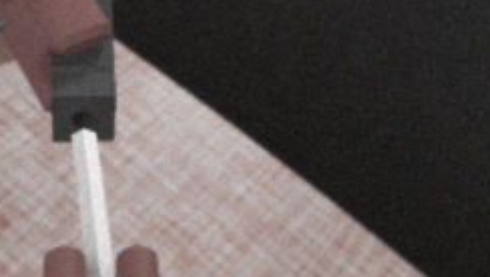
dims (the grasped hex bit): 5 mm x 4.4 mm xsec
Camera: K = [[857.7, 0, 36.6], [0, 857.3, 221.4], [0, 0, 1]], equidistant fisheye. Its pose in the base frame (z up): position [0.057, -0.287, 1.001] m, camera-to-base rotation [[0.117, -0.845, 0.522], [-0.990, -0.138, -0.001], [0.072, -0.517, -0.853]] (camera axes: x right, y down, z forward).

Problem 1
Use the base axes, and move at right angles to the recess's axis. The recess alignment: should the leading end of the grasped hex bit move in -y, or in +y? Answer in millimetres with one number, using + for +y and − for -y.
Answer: -2
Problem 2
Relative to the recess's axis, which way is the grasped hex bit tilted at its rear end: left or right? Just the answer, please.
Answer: right
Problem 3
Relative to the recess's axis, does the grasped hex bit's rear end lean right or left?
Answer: right
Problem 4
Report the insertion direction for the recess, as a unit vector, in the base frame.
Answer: [0.99, 0.09, -0.08]
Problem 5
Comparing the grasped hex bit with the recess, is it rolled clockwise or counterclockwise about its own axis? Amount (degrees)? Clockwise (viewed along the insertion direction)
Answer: Hard to tell from this view: somewhere between 7° clockwise and 22° counterclockwise. I'd look again from closer, or from another side.
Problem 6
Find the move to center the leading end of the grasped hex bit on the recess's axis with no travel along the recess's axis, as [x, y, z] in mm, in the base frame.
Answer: [-0.7, -1.5, -11.0]
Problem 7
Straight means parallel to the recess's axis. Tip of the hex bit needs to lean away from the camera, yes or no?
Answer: No
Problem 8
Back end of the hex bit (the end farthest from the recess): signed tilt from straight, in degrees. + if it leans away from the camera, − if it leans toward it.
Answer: -5°
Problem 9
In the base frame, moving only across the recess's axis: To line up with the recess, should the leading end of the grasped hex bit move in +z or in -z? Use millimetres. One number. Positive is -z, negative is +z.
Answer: 11
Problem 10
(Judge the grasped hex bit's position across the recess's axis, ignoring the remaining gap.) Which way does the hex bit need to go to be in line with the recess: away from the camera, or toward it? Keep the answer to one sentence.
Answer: It needs to go away from the camera.
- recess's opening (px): (83, 119)
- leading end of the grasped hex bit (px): (83, 138)
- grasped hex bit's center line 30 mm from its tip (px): (99, 266)
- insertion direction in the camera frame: [0.02, -0.81, 0.59]
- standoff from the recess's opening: 15 mm
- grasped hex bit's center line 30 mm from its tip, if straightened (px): (85, 275)
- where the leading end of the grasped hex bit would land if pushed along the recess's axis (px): (82, 81)
